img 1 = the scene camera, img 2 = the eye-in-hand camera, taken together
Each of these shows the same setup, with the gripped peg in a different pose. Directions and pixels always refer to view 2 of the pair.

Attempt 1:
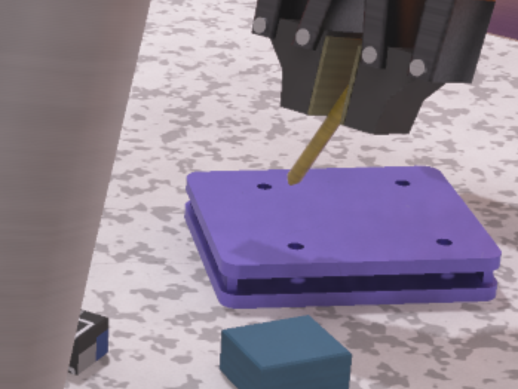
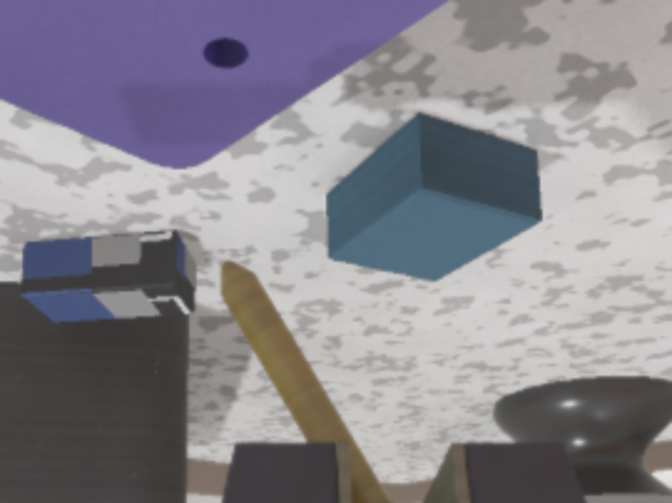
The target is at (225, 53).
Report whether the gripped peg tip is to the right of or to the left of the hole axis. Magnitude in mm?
0 mm
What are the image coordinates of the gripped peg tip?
(225, 263)

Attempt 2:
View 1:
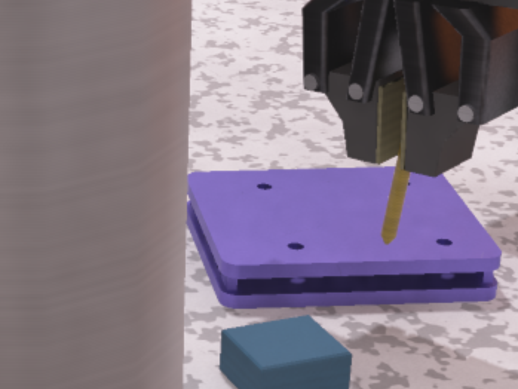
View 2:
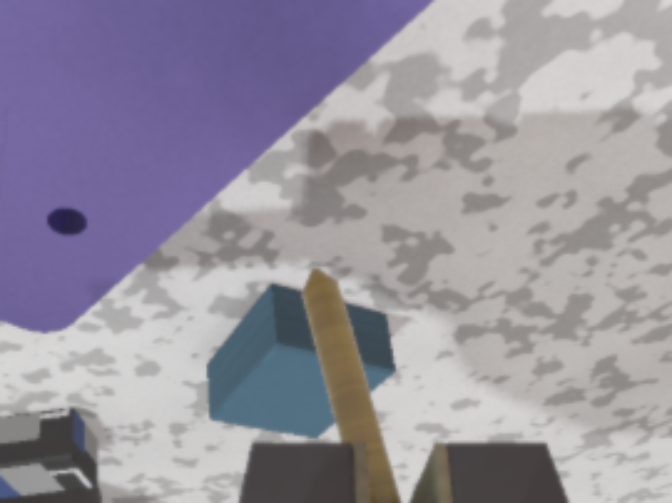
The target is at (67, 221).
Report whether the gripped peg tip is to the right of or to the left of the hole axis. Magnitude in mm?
Right, 30 mm
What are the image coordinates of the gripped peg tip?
(315, 271)
